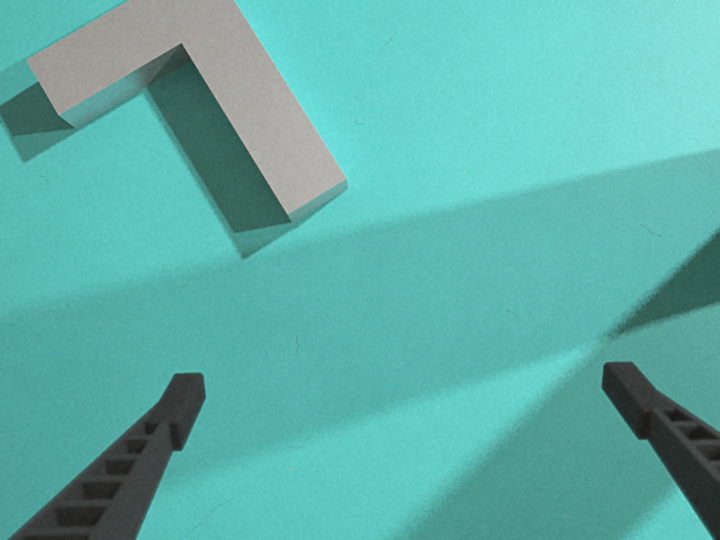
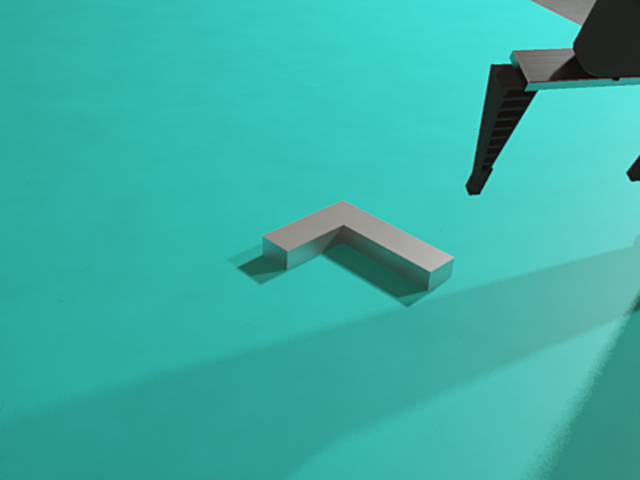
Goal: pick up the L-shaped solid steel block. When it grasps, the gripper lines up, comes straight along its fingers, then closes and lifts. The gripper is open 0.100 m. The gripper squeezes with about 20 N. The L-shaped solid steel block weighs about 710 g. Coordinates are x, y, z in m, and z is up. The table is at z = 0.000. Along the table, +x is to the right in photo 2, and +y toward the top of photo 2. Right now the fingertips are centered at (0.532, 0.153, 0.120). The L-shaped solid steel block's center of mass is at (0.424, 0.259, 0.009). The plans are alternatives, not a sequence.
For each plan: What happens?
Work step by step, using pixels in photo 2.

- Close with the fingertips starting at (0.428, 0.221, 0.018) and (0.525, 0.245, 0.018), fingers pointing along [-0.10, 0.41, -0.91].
Open fingertips: (362, 258) and (485, 245)
Their height above the table: 0.018 m
Way in: clear.
The fingers overlap it by 0.001 m from their tips.
They meet a corner or a slope.
That's too steep for friction to hold.
Answer: It slips out of the fingers as they lift.

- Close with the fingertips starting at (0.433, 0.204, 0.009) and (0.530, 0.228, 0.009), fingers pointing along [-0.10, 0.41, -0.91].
Open fingertips: (370, 280) and (494, 266)
Their height above the table: 0.009 m
Way in: clear.
The fingers overlap it by 0.010 m from their tips.
They meet a corner or a slope.
That's too steep for friction to hold.
Answer: It slips out as the fingers close.

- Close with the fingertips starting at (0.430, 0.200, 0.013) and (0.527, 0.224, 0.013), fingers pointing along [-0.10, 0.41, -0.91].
Open fingertips: (366, 279) and (492, 265)
Their height above the table: 0.013 m
Way in: clear.
The fingers overlap it by 0.006 m from their tips.
They meet a corner or a slope.
That's too steep for friction to hold.
Answer: It slips out as the fingers close.

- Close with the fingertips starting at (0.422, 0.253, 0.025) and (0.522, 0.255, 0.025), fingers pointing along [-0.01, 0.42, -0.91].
Open fingertips: (354, 227) and (481, 231)
Their height above the table: 0.025 m
Way in: clear.
Between the pads: nothing. They close 0.007 m short of it.
Answer: The fingers miss it, and close on air.

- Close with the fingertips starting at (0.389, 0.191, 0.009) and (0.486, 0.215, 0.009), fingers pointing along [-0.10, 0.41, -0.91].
Open fingertips: (310, 288) and (439, 274)
Their height above the table: 0.009 m
Way in: a finger hits the L-shaped solid steel block at (441, 265).
Answer: A finger hits the L-shaped solid steel block on the way in.

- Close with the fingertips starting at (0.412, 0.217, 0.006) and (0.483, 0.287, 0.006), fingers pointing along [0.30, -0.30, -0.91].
Open fingertips: (341, 272) and (424, 228)
Their height above the table: 0.006 m
Way in: clear.
The fingers overlap it by 0.014 m from their tips.
Width at the pads: 0.028 m
Once gripped, the pads press on it head-on.
Weight: about 710 g
Center of mass: (355, 241)
The pads can hold that.
Answer: It's held firmly, and lifts cleanly.

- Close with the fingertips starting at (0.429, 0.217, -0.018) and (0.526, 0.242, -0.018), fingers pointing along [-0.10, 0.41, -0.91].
Open fingertips: (361, 298) and (480, 285)
Their height above the table: -0.018 m
Way in: a finger hits the table at (366, 289).
Answer: A finger hits the table on the way in.

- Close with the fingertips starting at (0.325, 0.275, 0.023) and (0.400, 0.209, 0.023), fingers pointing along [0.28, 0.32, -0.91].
Open fingertips: (233, 211) and (326, 259)
Their height above the table: 0.023 m
Way in: clear.
Between the pads: nothing. They close 0.005 m short of it.
Answer: The fingers miss it, and close on air.
